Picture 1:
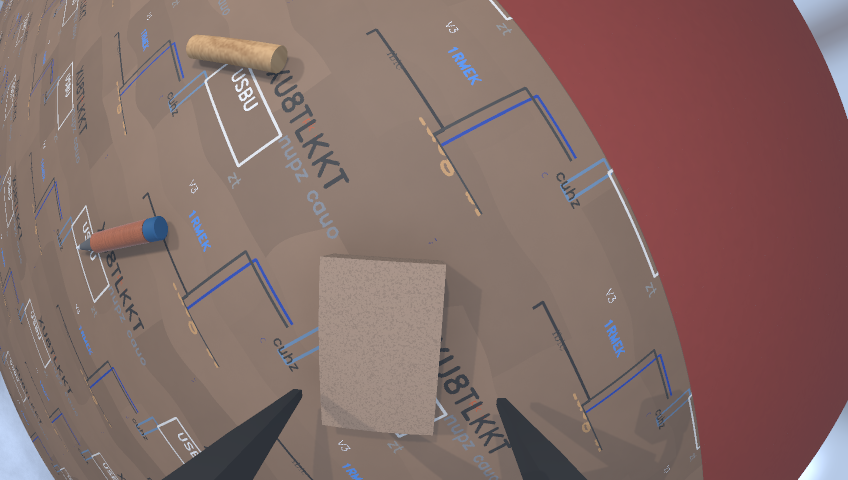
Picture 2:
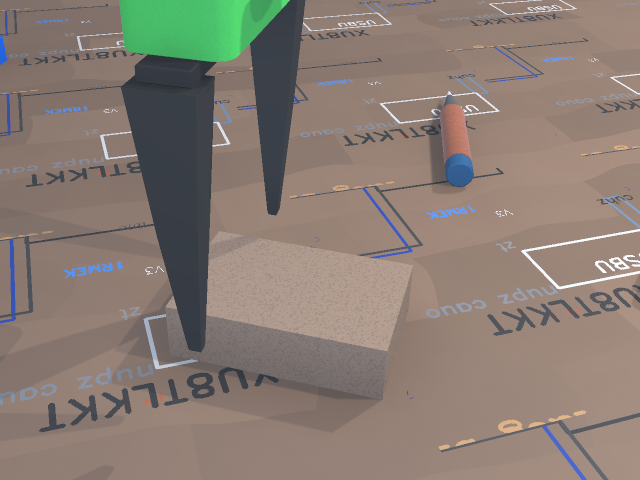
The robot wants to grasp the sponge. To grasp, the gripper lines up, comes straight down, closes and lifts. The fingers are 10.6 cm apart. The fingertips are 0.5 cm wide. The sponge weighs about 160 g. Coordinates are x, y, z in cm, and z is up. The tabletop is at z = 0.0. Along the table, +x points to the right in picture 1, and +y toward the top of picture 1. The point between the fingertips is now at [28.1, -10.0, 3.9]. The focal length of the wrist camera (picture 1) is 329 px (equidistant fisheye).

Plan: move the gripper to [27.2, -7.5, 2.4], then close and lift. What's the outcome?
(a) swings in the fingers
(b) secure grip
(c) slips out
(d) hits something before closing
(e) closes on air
b

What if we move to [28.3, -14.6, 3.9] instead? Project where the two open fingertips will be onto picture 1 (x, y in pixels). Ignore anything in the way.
[315, 458] and [493, 465]

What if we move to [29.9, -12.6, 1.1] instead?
[347, 410] and [511, 412]
